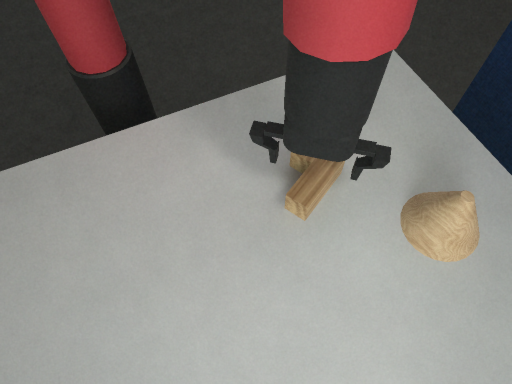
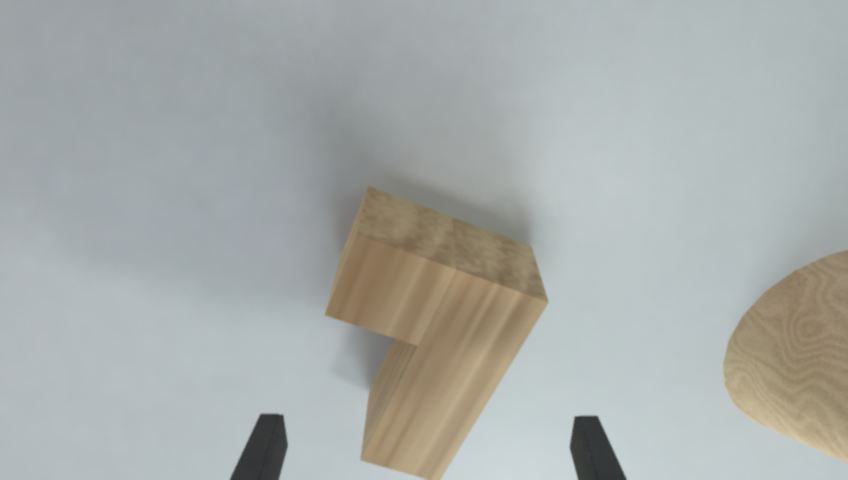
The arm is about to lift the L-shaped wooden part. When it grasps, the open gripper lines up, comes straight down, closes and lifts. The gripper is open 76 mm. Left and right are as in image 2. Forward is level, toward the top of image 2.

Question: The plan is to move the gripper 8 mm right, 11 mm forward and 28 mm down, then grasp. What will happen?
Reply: It's held firmly, and lifts cleanly.
